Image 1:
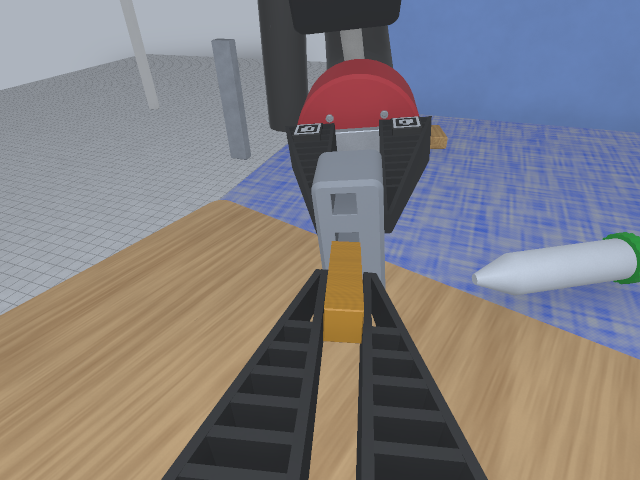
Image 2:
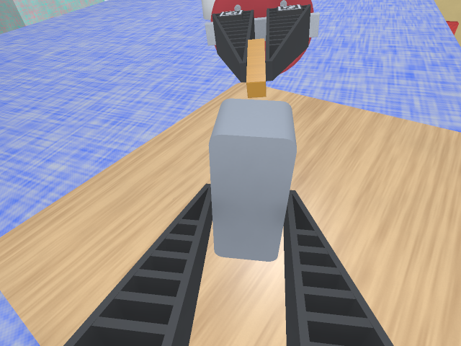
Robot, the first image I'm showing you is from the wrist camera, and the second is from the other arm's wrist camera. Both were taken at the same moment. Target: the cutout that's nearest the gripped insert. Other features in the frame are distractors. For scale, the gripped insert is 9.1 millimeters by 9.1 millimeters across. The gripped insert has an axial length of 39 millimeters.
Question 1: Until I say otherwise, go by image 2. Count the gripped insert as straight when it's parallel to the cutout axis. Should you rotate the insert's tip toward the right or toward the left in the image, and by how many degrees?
Toward the left, 3°
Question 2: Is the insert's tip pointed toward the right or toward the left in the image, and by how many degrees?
Toward the right, 3°
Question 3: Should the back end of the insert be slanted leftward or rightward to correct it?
It should be slanted rightward.
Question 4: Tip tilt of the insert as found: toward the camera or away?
As found, the tip is tilted 14° away from the camera.
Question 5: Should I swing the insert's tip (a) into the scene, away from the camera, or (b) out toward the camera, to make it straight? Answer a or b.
b
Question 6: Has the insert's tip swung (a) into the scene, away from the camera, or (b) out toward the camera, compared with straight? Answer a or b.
a
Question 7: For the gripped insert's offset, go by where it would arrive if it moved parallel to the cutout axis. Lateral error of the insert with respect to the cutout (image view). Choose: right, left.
Left
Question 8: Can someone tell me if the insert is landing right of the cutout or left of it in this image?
It's landing left of it.
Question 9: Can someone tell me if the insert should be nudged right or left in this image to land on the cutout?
It should be nudged right.
